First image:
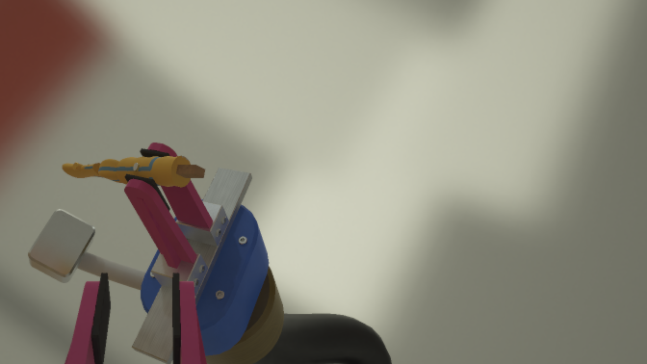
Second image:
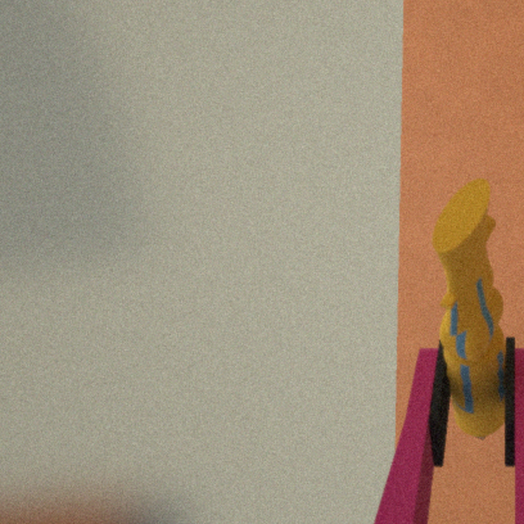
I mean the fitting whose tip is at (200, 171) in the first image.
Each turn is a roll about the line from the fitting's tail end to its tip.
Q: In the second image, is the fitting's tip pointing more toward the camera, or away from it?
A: Away

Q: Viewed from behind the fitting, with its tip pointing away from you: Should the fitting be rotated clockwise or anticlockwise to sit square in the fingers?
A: Anticlockwise

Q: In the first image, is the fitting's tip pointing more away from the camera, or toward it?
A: Toward
